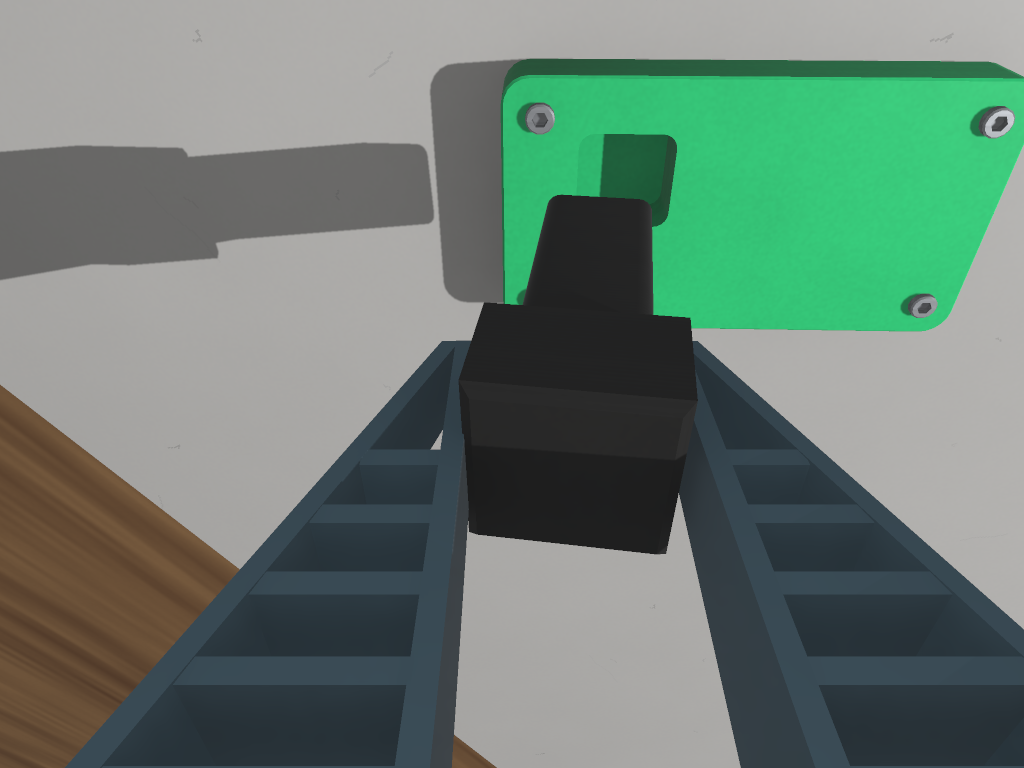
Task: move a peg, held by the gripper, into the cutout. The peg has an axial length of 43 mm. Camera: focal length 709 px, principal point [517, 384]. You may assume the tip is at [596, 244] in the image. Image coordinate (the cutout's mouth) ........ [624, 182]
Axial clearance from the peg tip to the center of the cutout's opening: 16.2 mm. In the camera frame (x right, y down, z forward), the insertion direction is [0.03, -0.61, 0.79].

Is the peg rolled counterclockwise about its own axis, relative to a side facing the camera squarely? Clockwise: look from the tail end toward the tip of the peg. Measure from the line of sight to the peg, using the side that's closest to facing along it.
yes
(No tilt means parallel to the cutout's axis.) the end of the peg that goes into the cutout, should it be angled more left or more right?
left
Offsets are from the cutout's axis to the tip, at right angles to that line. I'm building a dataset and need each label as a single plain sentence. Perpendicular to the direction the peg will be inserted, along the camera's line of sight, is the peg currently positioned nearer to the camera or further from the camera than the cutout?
It is positioned further from the camera.
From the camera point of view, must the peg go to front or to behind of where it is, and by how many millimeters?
To front, 0.8 mm
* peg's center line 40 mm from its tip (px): [571, 461]
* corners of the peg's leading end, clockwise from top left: [547, 193], [653, 199], [642, 291], [544, 284]
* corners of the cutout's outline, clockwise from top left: [579, 133], [679, 134], [666, 227], [574, 226]
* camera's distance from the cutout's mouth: 10.9 cm
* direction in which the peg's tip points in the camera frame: [0.14, -0.62, 0.77]
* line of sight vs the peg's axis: 28°
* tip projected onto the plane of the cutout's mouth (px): [589, 195]
